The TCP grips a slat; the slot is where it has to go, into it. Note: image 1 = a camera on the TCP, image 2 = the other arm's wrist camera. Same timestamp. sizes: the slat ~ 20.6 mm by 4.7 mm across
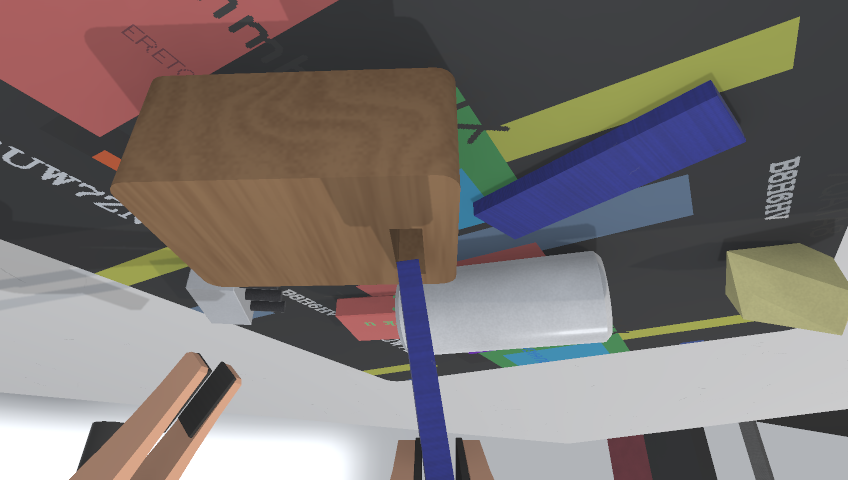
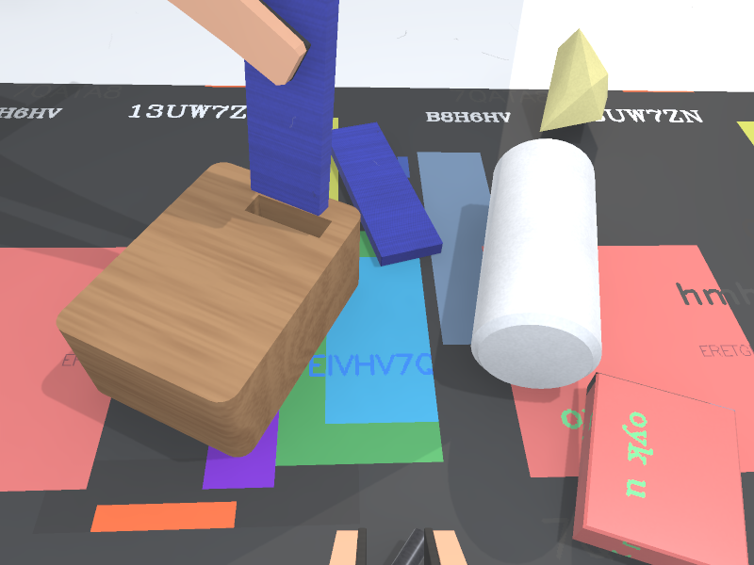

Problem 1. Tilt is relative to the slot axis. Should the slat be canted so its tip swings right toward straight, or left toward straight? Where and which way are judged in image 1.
Right
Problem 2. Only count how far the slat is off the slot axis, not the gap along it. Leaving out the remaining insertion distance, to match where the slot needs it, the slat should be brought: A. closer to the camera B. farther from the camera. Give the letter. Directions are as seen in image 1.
A
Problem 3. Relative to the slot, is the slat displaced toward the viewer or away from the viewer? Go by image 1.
Away from the viewer
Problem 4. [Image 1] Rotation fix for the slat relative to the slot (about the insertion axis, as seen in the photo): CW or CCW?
CCW
